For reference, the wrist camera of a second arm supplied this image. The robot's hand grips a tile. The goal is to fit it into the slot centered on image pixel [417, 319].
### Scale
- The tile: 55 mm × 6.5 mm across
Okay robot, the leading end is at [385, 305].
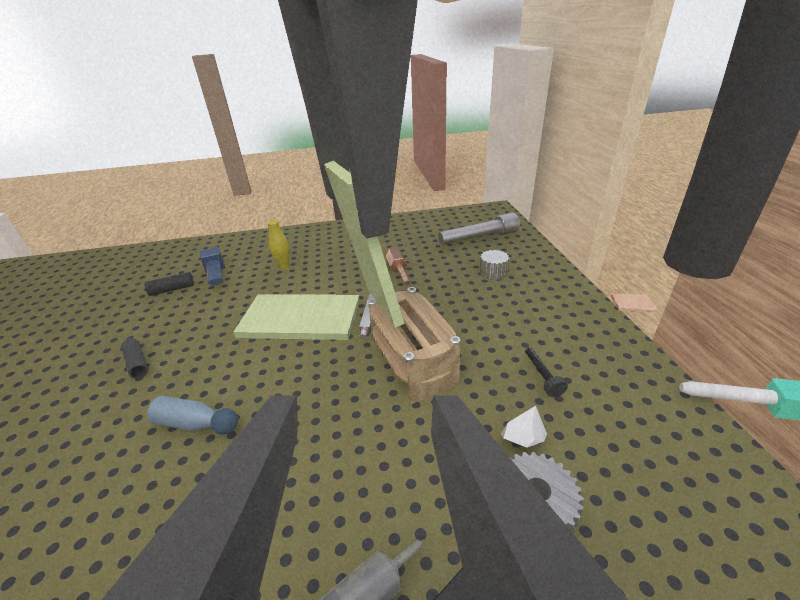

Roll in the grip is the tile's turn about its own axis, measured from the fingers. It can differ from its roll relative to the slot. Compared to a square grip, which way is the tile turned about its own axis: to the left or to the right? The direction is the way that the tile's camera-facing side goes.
left
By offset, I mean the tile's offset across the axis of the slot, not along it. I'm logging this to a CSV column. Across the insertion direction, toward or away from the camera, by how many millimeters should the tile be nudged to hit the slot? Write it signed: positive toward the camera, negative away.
5.4
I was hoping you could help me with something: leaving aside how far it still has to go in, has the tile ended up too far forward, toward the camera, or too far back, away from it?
back
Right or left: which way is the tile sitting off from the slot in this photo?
left
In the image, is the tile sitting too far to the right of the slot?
No
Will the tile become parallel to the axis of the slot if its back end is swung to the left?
no
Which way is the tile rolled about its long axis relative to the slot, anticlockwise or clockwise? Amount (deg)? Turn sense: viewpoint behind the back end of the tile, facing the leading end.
clockwise, 1°
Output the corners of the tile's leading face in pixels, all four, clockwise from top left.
[368, 290], [376, 286], [404, 323], [395, 328]
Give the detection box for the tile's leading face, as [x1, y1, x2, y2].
[368, 286, 404, 328]
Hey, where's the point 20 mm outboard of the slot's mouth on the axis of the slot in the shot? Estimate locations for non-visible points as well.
[416, 296]
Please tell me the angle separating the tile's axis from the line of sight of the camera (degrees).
55°
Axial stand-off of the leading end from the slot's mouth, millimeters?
9.9 mm
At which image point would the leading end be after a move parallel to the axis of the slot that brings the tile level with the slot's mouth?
[386, 316]
